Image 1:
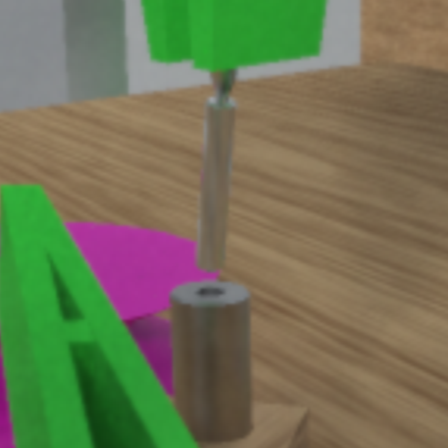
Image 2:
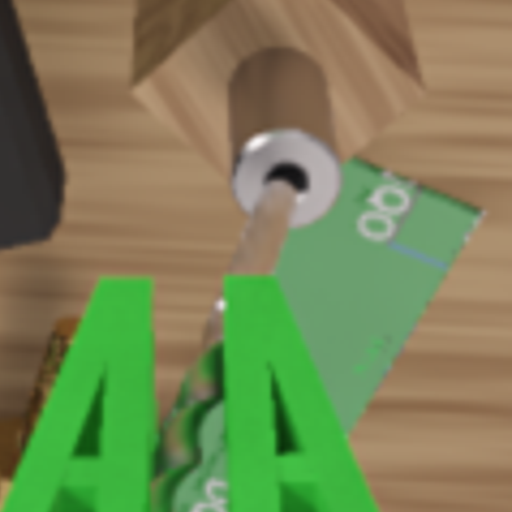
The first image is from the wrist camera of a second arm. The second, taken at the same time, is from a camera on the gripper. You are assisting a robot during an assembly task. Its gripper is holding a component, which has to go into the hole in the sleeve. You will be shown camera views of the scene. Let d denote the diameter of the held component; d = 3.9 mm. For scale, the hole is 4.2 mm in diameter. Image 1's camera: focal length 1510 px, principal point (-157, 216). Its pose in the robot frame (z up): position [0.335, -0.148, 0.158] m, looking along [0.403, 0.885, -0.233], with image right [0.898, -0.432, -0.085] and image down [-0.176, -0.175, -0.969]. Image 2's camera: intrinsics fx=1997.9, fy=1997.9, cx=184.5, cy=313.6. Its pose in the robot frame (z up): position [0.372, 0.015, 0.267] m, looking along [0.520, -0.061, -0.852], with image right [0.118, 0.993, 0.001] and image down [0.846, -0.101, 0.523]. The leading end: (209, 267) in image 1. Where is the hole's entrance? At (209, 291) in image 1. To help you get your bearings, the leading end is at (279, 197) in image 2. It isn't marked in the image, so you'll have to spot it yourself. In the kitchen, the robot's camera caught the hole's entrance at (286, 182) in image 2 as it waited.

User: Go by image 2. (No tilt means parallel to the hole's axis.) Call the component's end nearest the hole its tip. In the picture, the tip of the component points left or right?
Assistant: right
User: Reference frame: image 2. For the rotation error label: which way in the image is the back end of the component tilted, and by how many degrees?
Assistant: Left, 12°
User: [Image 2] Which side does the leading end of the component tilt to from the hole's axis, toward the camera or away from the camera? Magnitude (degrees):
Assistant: Away, 3°
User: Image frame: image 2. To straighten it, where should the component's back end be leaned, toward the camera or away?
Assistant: It should be leaned away from the camera.
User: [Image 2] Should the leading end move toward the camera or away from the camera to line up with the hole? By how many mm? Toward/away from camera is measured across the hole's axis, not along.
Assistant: Away, 0.5 mm
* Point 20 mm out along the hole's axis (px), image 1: (205, 150)
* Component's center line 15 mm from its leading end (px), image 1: (216, 167)
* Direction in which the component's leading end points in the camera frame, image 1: [0.04, 0.90, 0.43]
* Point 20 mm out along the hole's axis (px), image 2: (296, 287)
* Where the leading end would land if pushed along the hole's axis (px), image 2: (277, 179)
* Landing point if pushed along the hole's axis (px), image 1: (210, 293)
